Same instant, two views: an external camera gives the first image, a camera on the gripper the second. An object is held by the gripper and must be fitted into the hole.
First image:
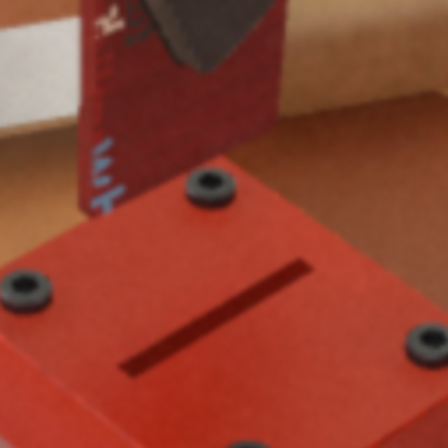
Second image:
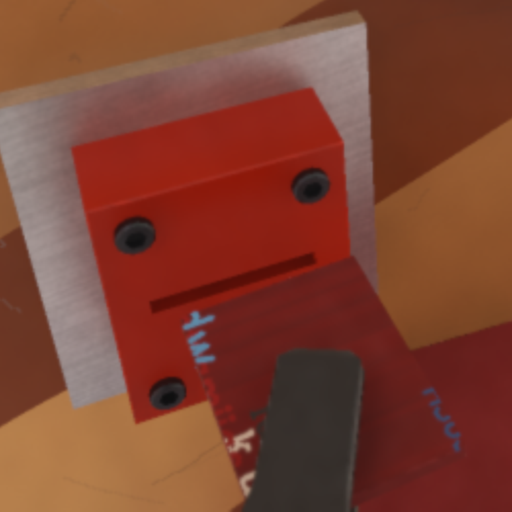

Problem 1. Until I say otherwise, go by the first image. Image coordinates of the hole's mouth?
(218, 316)
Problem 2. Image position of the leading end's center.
(179, 169)
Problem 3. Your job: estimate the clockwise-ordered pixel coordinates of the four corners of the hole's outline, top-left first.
(115, 366), (299, 257), (316, 269), (133, 379)
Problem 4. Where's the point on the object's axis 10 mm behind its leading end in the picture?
(184, 80)
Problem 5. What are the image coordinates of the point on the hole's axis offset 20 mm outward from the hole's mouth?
(221, 149)
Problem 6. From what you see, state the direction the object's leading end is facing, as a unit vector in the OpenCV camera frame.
[-0.10, 0.66, 0.75]
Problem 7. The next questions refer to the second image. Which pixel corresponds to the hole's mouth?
(235, 282)
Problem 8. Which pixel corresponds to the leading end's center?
(269, 290)
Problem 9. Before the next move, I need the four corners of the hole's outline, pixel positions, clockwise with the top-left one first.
(149, 301), (315, 251), (316, 263), (152, 314)
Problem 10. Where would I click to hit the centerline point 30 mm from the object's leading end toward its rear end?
(360, 480)
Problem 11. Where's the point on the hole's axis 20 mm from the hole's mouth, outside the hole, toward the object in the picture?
(274, 390)
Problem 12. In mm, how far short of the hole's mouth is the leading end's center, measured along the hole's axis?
11.4 mm
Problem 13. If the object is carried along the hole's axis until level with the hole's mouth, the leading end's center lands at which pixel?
(247, 233)
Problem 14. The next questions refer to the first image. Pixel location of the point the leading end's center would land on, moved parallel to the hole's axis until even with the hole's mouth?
(179, 261)
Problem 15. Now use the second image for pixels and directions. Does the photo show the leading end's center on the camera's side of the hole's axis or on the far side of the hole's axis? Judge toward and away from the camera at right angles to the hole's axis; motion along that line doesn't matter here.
Camera's side
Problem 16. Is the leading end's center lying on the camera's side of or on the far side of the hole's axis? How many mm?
Camera's side, 8.0 mm
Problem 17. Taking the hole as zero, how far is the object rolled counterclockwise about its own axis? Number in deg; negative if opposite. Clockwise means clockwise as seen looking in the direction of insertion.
0
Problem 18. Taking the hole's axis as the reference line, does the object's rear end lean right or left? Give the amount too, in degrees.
Right, 3 deg
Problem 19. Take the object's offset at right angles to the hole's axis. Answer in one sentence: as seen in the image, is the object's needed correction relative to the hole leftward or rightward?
Its needed correction is leftward.
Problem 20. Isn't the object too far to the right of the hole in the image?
Yes
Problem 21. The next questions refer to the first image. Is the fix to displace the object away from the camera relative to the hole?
No
